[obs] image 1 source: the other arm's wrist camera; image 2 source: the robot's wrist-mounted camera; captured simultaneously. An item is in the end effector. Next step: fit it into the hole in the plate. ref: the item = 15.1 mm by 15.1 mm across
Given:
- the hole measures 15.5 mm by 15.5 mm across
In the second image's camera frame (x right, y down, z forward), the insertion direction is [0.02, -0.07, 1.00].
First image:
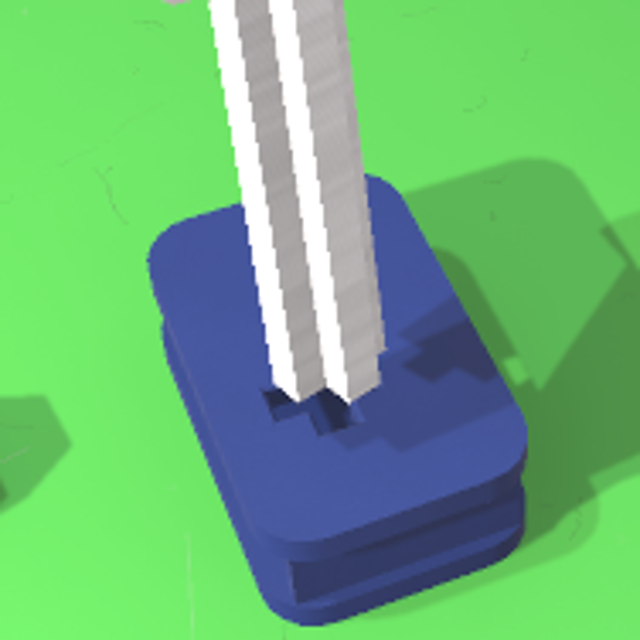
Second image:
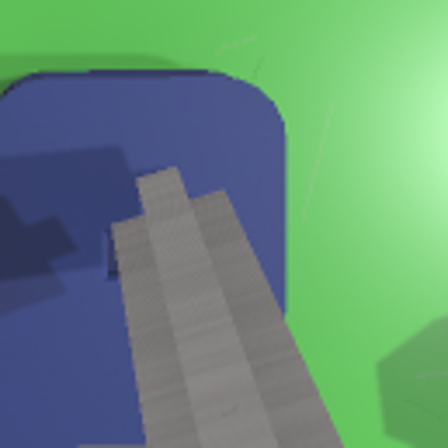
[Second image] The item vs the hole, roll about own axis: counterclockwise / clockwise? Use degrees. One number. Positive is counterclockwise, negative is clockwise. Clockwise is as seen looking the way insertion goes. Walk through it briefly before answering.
Across its tip, its midline runs from x=117, y=243 to x=230, y=208
Matched to the hole, that would run from x=115, y=226 to x=232, y=225
So it's rolled about 18° counterclockwise
Final answer: 18
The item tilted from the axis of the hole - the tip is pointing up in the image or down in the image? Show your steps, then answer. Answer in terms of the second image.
Tip at x=173, y=226
50 mm back along its center line: x=226, y=398
If it were straight, that would be at x=232, y=318
The difference has a component of 81.6 px down in the image
At about 10.8 px/mm, that's 81.6 / 10.8 = 7.6 mm
Its back end leans asin(7.6 / 50) = 9° that way, so its tip points up in the image
Final answer: Up
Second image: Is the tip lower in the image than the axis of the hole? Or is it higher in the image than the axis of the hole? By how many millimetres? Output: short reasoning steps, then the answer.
Tip at x=173, y=226, hole at x=164, y=256
Gap along the axis ≈ 11.7 mm
Pushed straight in, it lands at x=164, y=212
Its miss has a component of 44.2 px up in the image
Scale that way ≈ 7.19 px/mm
Offset = 44.2 / 7.19 = 6.1 mm
Final answer: Higher, 6.1 mm
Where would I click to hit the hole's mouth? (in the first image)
x=322, y=386
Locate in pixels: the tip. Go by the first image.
x=330, y=366
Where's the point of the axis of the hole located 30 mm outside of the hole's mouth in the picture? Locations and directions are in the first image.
x=306, y=245
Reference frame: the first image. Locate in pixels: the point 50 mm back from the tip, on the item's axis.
x=286, y=62
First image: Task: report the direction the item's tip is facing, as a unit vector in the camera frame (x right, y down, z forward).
[0.06, 0.78, 0.62]
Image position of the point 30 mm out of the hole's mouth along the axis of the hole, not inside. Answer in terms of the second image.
x=189, y=305
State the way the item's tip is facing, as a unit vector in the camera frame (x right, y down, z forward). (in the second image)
[0.03, -0.22, 0.97]
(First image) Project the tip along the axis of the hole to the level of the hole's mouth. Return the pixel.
x=336, y=418
